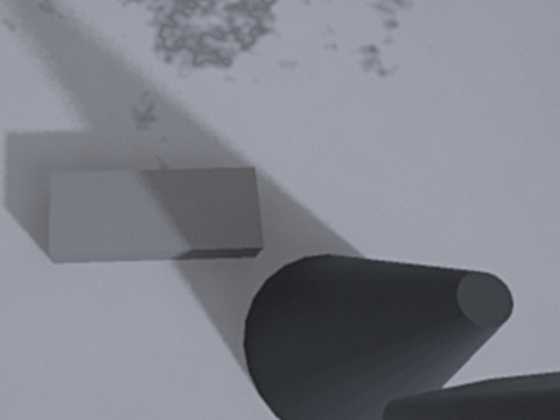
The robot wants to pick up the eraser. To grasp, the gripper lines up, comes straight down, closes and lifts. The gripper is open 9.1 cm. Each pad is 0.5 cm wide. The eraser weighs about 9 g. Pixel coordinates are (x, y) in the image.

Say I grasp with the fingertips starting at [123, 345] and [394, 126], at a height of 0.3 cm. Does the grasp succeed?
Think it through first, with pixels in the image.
Way in: clear.
The fingers overlap it by 0.8 cm from their tips.
They only catch its edge, so the first finger pushes it aside.
Answer: No.
